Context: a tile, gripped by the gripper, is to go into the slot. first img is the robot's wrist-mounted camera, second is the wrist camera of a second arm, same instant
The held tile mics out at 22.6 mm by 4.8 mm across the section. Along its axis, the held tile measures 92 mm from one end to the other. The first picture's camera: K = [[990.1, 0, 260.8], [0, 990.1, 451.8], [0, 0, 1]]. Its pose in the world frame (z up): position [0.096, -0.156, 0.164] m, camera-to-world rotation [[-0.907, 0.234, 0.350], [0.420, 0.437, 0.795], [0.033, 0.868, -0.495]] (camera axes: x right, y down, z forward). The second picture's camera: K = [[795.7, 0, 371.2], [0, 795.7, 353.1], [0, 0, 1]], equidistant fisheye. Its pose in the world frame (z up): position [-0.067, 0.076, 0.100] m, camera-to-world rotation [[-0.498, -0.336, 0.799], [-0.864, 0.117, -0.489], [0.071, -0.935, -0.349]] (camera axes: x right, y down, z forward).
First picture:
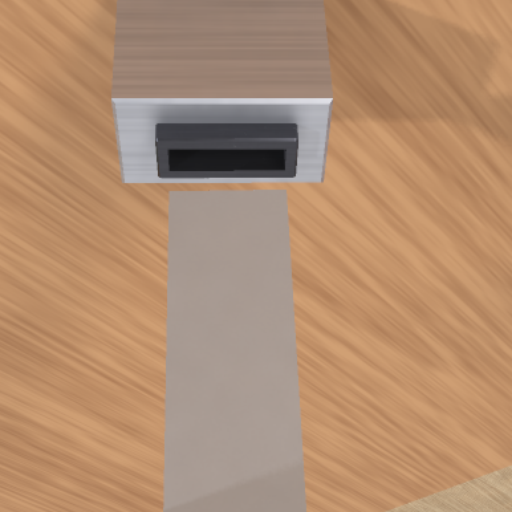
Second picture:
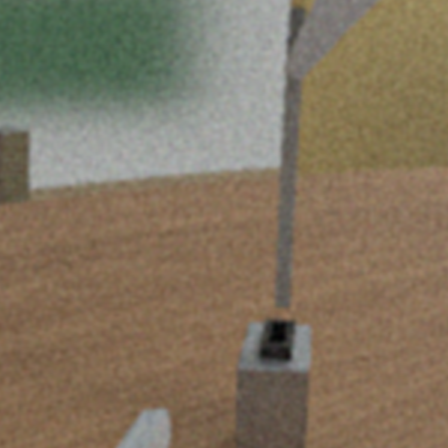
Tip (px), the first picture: (228, 198)
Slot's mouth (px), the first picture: (227, 160)
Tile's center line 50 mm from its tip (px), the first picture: (232, 416)
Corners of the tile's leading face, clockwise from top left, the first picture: (169, 190), (286, 188), (285, 206), (170, 208)
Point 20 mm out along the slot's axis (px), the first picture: (228, 235)
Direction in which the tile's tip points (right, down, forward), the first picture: [-0.03, -0.87, 0.49]
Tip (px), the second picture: (283, 297)
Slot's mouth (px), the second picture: (278, 331)
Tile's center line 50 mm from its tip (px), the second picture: (290, 143)
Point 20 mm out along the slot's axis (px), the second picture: (280, 273)
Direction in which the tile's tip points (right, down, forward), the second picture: [-0.07, 0.93, 0.35]
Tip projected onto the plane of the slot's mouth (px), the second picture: (282, 332)
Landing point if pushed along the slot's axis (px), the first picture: (227, 155)
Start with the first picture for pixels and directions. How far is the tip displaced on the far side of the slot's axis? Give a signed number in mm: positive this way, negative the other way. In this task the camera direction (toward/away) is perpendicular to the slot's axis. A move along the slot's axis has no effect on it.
-1.3
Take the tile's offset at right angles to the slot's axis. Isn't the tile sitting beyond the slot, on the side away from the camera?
No
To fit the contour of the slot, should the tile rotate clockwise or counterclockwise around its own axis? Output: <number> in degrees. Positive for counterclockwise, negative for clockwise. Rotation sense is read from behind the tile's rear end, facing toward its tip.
-1
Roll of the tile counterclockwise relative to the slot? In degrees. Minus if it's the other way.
+1
